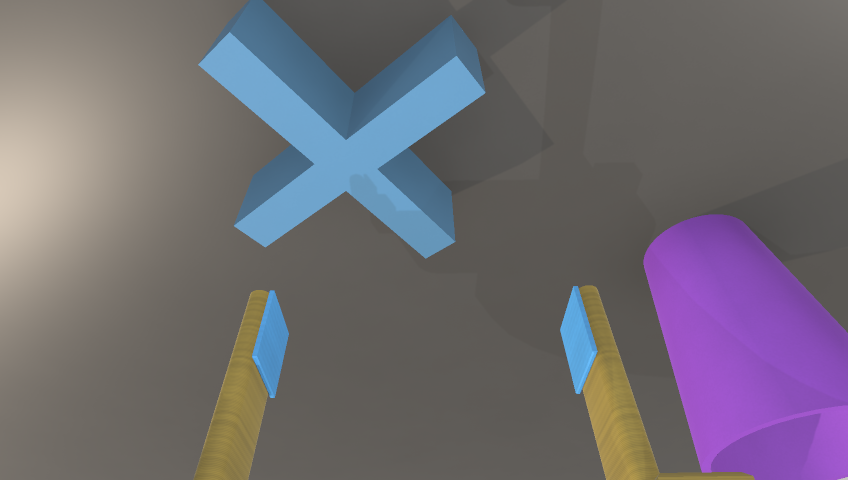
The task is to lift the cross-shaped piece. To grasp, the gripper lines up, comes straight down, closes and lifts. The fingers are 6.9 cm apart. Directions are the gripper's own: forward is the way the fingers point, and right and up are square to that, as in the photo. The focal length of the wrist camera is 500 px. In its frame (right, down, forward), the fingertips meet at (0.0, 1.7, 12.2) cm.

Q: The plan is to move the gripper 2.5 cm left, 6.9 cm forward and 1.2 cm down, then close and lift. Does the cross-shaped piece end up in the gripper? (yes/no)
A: no

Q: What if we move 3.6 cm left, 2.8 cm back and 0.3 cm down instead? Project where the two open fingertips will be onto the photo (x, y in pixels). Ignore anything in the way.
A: (86, 431) and (418, 426)
